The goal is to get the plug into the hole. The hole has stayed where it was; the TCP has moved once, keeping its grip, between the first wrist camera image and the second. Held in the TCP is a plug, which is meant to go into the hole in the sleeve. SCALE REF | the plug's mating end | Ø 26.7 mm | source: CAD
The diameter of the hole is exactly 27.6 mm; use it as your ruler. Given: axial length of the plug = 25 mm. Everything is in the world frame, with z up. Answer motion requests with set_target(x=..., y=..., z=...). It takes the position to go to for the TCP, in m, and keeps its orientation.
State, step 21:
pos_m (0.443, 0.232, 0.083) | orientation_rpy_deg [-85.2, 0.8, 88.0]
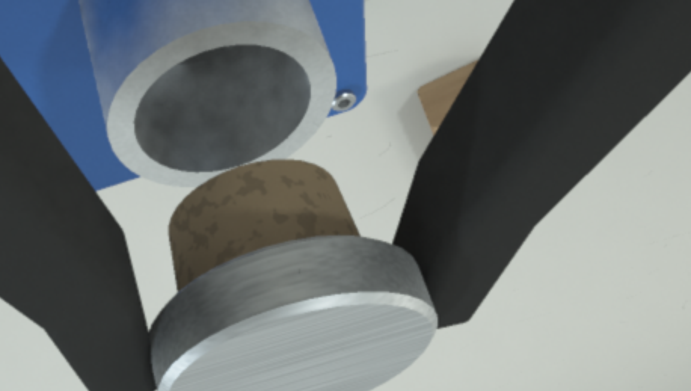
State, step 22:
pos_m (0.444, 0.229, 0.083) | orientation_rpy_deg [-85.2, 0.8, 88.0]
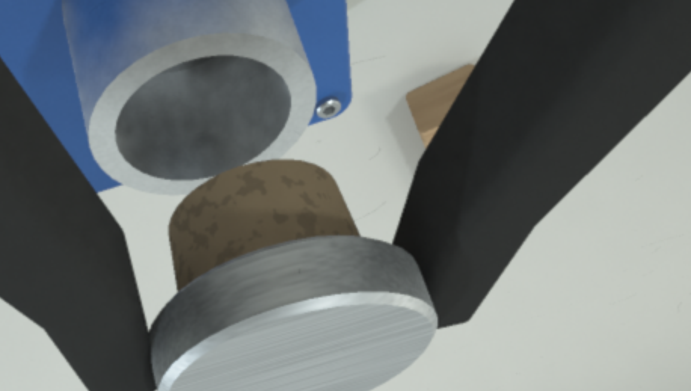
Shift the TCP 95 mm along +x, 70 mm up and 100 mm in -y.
set_target(x=0.539, y=0.129, z=0.153)

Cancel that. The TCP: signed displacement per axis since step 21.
(0.001, -0.003, 0.000)
